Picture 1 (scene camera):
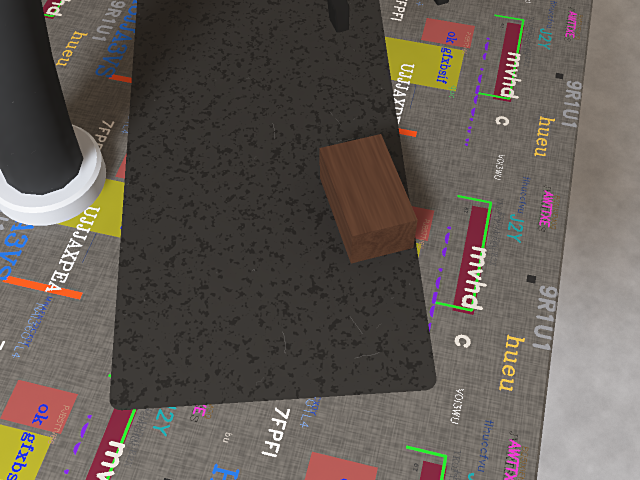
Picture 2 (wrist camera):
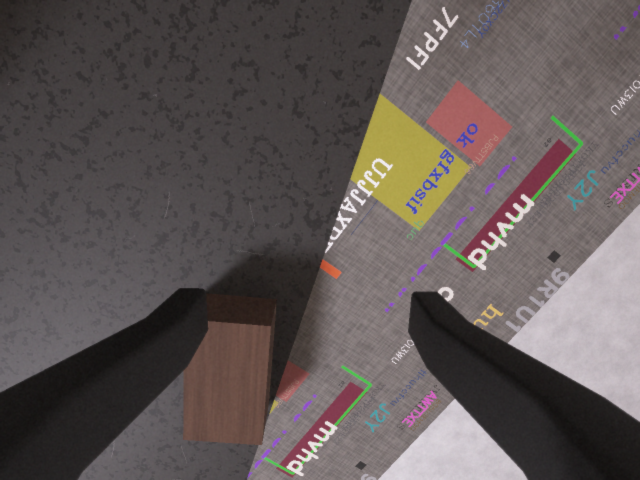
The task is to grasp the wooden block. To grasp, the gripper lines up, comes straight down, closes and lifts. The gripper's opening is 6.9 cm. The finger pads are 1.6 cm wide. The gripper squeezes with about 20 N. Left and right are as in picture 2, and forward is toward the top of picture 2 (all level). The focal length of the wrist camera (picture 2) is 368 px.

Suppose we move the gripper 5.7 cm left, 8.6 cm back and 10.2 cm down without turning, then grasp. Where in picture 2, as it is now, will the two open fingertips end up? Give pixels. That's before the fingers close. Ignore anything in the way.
[173, 362] and [277, 363]

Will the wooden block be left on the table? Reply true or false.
false

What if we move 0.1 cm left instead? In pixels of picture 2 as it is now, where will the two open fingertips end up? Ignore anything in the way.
[203, 311] and [405, 314]

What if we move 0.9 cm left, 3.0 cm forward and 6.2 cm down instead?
[219, 196] and [363, 199]
